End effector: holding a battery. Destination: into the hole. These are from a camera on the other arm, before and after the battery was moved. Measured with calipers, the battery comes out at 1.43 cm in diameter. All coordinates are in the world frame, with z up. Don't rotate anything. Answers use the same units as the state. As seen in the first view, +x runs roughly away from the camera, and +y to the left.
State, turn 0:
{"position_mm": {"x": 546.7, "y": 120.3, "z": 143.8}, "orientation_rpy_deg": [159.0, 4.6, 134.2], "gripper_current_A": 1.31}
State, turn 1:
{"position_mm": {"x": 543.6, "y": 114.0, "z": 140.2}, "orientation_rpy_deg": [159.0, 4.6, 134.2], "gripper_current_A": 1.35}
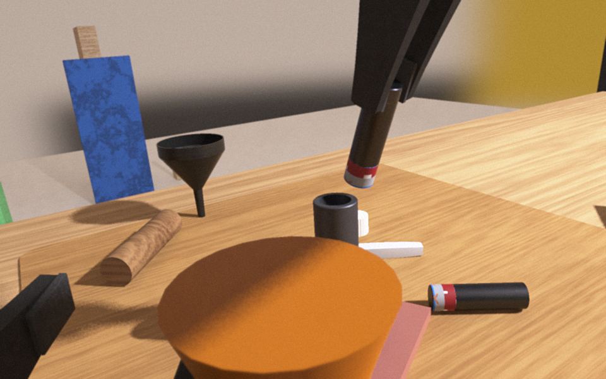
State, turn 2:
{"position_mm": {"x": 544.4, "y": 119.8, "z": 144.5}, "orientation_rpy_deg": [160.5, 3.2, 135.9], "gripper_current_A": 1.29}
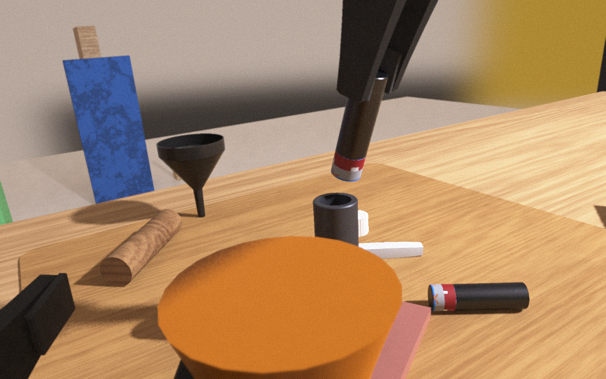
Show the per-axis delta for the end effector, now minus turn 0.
{"x": -2.3, "y": -0.5, "z": 0.7}
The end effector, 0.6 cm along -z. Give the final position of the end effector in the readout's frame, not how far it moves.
{"x": 544.4, "y": 119.8, "z": 138.5}
